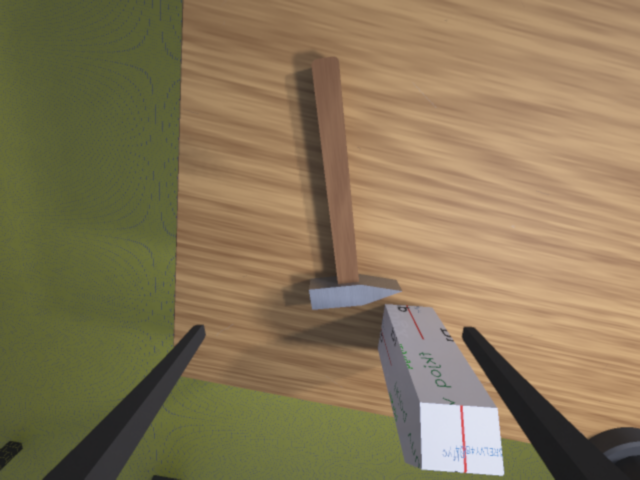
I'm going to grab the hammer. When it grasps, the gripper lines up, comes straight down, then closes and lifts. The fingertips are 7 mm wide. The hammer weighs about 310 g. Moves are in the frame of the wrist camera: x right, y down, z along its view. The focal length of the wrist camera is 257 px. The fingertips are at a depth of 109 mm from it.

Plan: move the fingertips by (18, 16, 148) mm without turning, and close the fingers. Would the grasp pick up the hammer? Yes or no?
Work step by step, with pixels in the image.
Open fingertips: (288, 293) and (397, 294)
Their height above the table: 13 mm
Way in: clear.
The fingers overlap it by 10 mm from their tips.
They meet a corner or a slope.
That's too steep for friction to hold.
Answer: No

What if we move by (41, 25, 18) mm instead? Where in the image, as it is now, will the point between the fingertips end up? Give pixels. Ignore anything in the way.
(413, 367)

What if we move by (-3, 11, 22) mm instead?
(322, 337)

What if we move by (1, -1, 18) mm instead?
(332, 315)

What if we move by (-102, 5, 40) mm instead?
(152, 314)
